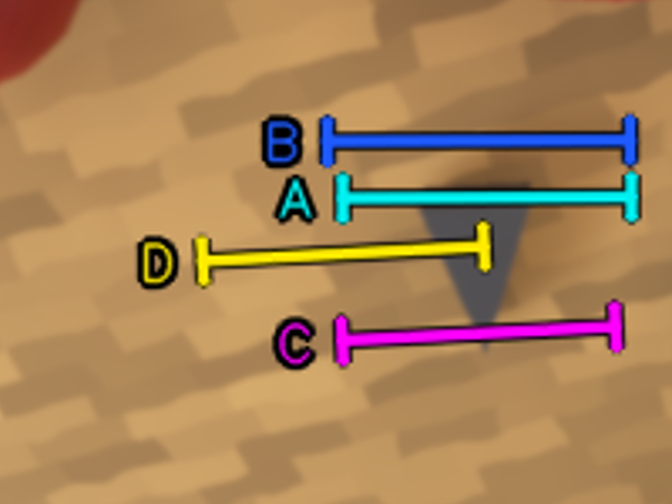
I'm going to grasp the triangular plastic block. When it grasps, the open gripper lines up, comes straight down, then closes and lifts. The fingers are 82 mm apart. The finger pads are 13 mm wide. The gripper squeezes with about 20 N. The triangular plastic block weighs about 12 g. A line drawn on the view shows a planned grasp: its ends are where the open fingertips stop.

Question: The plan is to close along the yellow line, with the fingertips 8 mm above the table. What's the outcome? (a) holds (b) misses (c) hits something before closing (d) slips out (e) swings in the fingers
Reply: c
